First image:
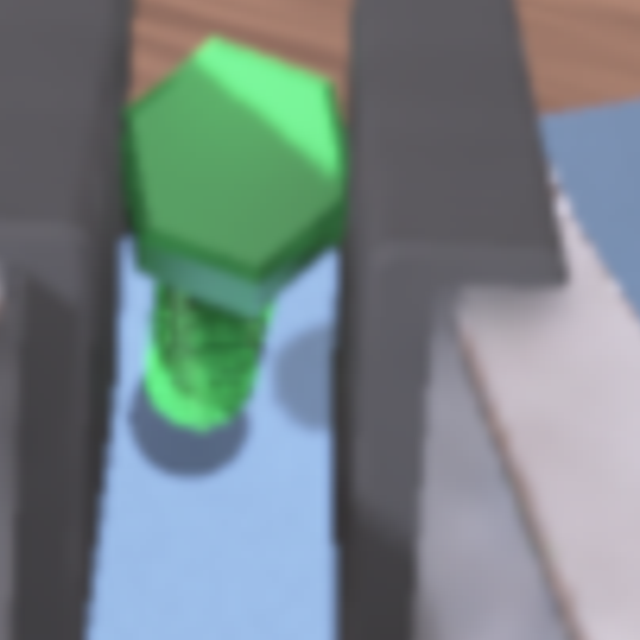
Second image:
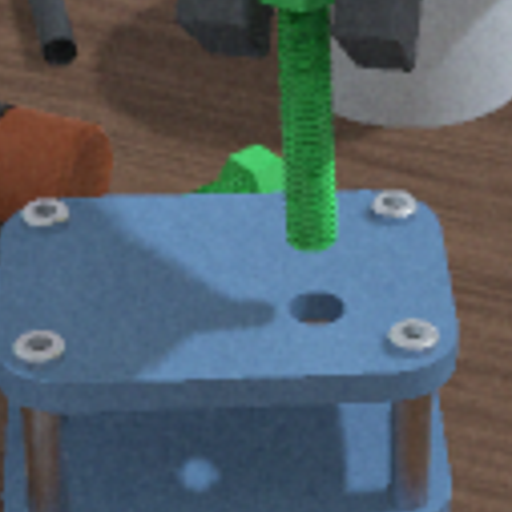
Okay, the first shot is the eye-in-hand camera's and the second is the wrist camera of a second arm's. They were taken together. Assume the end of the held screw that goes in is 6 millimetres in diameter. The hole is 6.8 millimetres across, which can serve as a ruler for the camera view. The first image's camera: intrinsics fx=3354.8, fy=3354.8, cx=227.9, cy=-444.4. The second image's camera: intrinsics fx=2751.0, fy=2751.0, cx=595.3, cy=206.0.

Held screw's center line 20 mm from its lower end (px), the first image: (218, 272)

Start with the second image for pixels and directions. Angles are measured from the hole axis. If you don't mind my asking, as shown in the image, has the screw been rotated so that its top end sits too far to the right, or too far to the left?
Its top end sits 2.1° too far to the left.

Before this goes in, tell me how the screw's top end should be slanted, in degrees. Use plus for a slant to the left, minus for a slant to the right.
-2.1°
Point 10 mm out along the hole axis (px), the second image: (317, 237)
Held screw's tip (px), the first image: (201, 372)
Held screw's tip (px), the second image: (311, 239)

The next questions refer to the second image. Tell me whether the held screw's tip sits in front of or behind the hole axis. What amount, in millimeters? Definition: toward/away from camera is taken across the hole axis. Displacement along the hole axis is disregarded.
0.0 mm
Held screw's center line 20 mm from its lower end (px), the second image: (306, 90)
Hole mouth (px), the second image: (316, 308)
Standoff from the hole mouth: 9.7 mm
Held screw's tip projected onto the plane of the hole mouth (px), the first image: (201, 414)
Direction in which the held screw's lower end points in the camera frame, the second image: [-0.03, 0.84, 0.54]
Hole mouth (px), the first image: (190, 416)
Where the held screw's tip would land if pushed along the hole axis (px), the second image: (311, 308)
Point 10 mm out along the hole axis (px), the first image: (189, 372)
